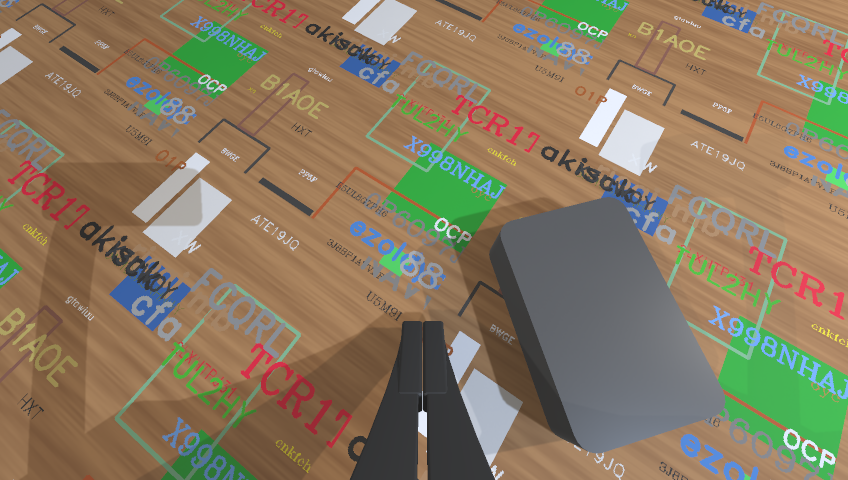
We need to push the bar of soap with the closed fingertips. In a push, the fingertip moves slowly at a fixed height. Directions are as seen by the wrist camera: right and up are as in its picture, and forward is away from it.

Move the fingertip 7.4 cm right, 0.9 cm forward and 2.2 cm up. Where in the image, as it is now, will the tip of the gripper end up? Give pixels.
[595, 272]

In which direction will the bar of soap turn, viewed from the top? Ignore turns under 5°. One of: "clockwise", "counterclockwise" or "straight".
clockwise
